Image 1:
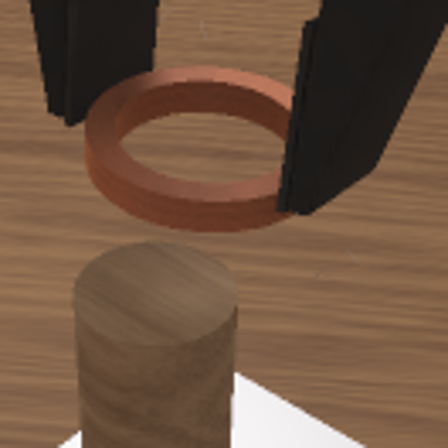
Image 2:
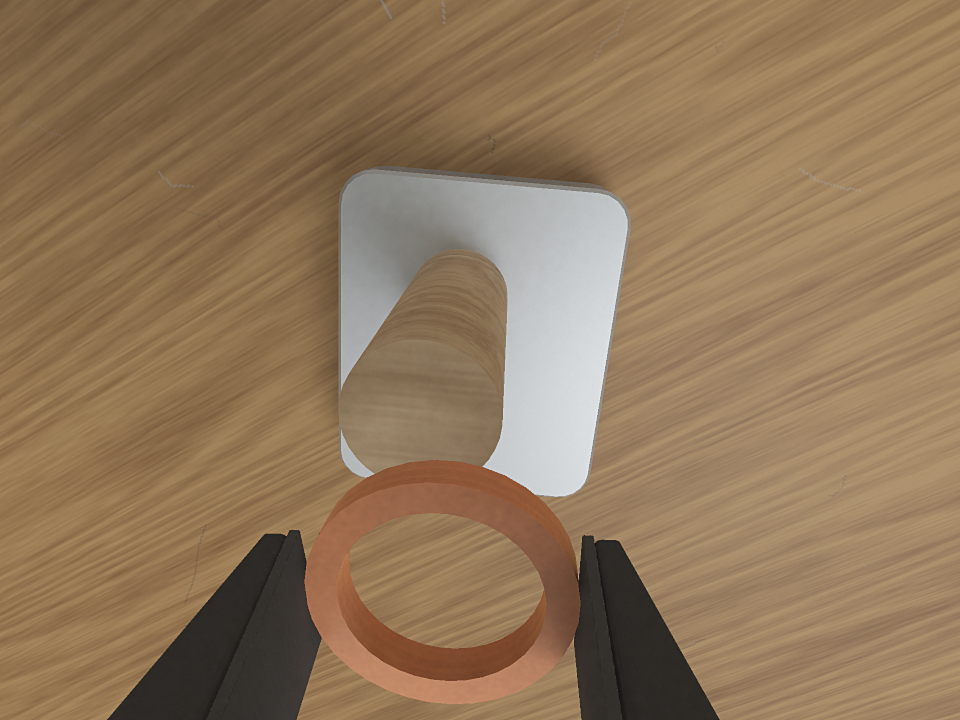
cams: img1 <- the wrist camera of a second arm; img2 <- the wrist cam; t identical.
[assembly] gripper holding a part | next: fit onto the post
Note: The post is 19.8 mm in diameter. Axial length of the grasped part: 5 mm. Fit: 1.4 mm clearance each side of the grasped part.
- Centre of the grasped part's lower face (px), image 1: (206, 161)
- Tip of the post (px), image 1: (155, 291)
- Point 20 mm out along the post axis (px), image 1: (155, 147)
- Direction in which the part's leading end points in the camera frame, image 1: [-0.06, 0.74, 0.67]
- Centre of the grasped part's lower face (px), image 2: (446, 572)
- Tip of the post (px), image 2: (420, 417)
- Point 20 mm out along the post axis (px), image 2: (387, 515)
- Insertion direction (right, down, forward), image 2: [0.05, -0.35, 0.94]
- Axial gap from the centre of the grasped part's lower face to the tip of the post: 8.8 mm
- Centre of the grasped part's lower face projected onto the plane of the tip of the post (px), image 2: (453, 526)
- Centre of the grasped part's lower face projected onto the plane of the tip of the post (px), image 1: (204, 220)
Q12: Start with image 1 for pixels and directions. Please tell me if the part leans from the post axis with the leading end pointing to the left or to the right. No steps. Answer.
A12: Left
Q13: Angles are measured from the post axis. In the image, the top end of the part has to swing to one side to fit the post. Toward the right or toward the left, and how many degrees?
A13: Toward the left, 2°
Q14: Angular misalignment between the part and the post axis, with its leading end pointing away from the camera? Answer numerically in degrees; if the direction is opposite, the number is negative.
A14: 1
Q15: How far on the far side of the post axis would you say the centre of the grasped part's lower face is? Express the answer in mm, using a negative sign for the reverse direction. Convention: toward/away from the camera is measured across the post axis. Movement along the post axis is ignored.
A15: 14.6
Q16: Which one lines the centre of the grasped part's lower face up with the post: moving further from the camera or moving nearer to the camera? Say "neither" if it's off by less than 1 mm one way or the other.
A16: Nearer
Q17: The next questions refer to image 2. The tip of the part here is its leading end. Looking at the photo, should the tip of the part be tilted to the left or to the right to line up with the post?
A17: To the left.
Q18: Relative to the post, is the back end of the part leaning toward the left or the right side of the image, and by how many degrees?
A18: Toward the left side, 2 degrees
